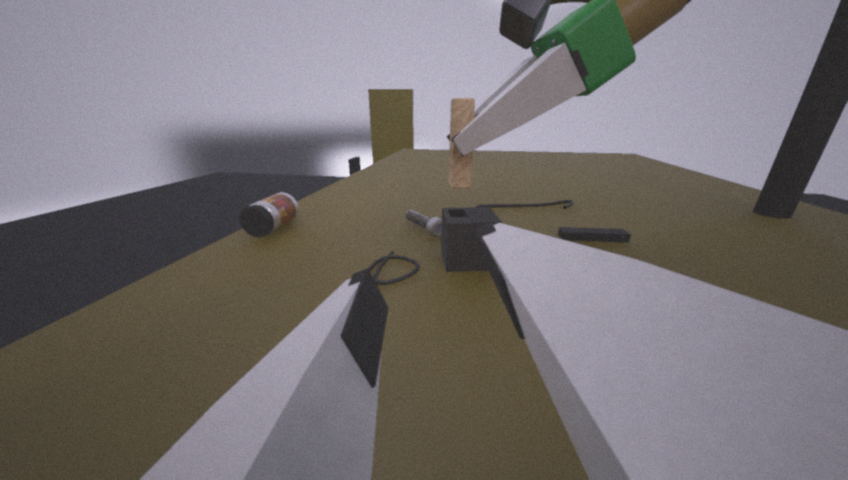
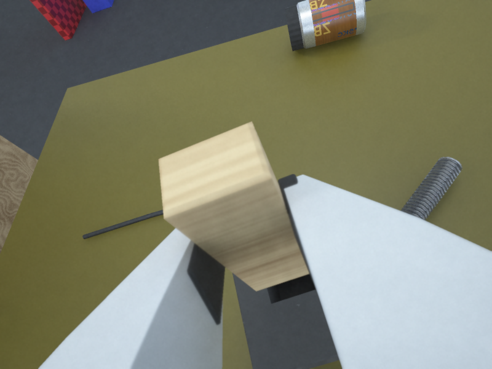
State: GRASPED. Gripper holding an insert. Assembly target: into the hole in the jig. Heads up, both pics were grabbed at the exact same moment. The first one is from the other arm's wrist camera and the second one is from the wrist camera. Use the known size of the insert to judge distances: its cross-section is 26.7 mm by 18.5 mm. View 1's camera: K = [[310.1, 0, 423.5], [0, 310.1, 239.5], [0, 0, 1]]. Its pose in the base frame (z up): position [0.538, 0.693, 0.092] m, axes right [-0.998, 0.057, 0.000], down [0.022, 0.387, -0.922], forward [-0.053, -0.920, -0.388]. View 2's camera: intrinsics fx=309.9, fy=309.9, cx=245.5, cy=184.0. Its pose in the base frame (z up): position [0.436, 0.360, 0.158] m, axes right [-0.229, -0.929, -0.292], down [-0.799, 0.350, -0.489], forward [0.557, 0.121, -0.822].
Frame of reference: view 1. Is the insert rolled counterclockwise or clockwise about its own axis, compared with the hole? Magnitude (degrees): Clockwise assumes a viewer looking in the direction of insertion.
0°
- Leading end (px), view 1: (459, 185)
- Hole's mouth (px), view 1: (457, 213)
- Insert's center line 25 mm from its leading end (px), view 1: (460, 161)
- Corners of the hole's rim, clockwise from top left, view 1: (447, 209), (464, 209), (468, 216), (450, 217)
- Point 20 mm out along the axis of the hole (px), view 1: (458, 194)
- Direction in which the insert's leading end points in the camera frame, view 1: [0.00, 0.92, 0.39]
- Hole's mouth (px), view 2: (290, 278)
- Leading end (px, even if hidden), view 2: (279, 262)
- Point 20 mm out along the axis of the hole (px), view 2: (282, 268)
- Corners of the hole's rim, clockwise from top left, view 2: (261, 269), (308, 254), (320, 288), (271, 303)
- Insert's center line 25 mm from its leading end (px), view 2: (265, 244)
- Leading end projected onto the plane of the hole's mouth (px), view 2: (290, 278)
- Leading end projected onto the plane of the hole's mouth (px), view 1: (457, 212)
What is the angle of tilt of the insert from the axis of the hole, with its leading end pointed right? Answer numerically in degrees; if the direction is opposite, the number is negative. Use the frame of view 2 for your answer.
0
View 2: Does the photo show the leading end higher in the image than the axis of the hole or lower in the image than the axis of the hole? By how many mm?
0.0 mm
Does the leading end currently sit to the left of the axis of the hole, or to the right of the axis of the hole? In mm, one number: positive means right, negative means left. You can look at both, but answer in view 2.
+0.1
